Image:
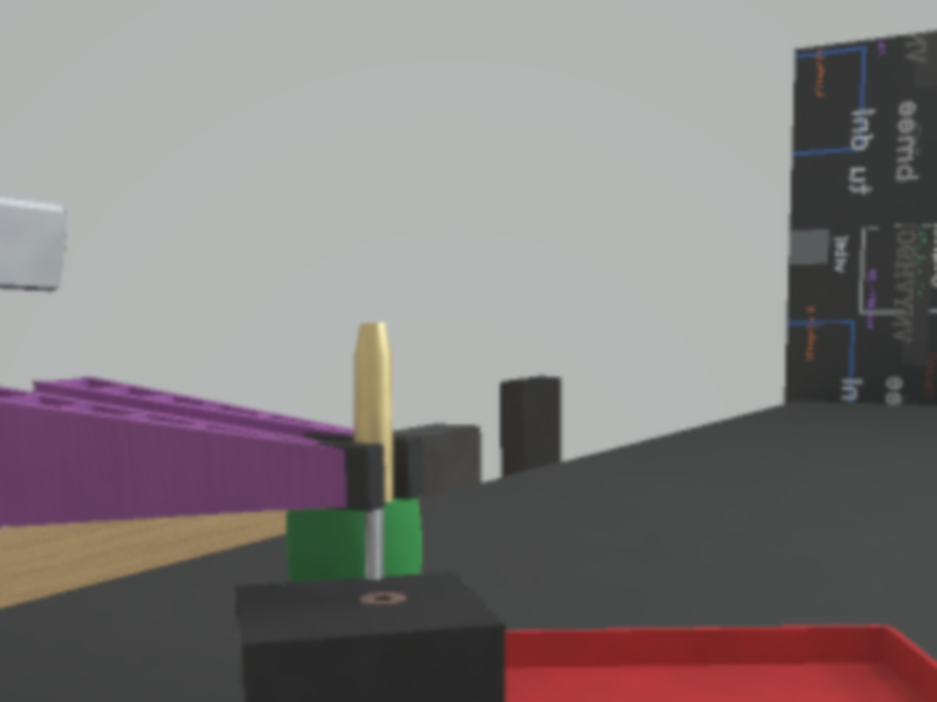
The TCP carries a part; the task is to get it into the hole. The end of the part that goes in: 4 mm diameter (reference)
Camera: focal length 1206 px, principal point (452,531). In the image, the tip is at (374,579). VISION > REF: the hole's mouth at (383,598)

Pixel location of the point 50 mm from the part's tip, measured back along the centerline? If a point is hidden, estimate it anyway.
(373,355)
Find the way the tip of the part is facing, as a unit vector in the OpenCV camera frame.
[0.00, 0.99, 0.14]
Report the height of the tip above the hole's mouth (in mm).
4 mm
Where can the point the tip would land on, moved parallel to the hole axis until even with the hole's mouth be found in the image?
(374,597)
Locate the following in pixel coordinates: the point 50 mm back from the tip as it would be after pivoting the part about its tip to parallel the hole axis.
(366,356)
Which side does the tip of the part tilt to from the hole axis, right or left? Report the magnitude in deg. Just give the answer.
left, 2 deg
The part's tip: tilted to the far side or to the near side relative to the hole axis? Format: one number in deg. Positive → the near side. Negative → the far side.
3
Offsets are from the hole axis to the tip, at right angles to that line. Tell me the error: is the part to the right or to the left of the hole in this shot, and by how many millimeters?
To the left, 2 millimeters
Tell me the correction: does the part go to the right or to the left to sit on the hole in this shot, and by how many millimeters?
To the right, 2 millimeters
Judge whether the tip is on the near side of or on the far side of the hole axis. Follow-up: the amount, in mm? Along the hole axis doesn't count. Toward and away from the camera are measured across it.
Unclear from this view: probably between 3 mm to the near side and 8 mm to the far side. A closer look or another angle would help.
